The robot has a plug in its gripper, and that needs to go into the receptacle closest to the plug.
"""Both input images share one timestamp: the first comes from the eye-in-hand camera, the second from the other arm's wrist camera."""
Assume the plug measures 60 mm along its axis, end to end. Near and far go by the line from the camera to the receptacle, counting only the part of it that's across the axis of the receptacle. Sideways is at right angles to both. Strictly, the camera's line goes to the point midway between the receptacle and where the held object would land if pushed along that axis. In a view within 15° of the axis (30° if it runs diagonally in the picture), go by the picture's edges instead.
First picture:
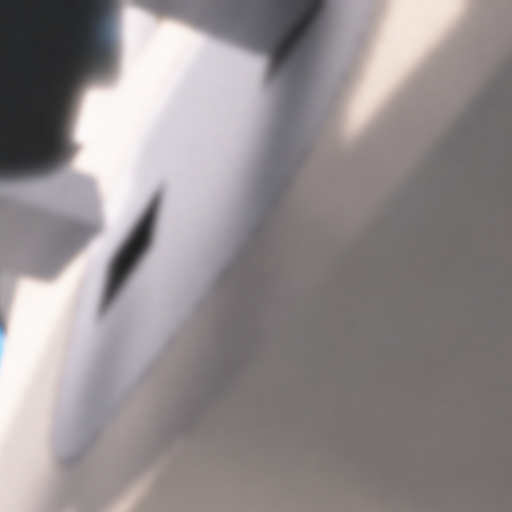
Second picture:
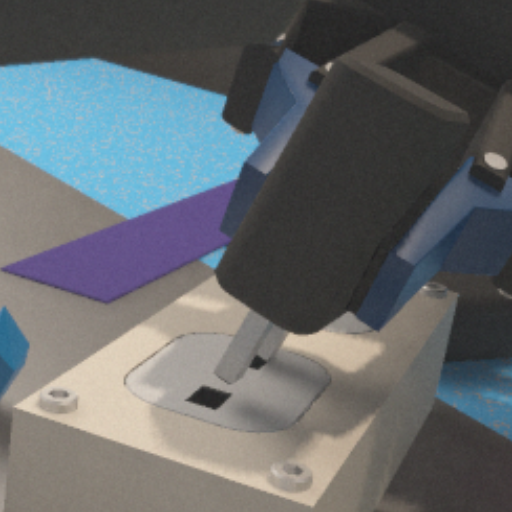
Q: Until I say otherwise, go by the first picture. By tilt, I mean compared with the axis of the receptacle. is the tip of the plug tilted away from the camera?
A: yes
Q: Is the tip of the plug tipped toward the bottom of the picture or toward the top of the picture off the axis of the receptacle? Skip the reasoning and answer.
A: up
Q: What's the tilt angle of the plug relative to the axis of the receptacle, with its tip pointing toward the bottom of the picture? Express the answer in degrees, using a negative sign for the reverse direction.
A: -5
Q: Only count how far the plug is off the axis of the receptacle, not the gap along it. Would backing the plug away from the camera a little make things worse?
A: No
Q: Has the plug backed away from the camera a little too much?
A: No
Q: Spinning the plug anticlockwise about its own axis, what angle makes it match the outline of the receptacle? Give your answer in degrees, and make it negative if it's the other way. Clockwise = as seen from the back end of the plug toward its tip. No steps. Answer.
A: 0
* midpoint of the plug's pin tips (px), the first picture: (183,122)
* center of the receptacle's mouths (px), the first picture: (211,137)
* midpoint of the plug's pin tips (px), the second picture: (245,365)
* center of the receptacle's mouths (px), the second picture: (231,377)
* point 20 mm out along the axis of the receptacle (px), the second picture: (247,278)
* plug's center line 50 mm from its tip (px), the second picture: (382,135)
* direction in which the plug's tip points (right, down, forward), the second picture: [-0.47, 0.84, 0.28]
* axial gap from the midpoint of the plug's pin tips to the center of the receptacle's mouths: 2.5 mm
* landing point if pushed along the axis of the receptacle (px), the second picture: (243,377)
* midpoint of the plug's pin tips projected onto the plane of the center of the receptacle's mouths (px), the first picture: (220,140)
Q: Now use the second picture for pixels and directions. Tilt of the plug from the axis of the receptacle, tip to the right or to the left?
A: left
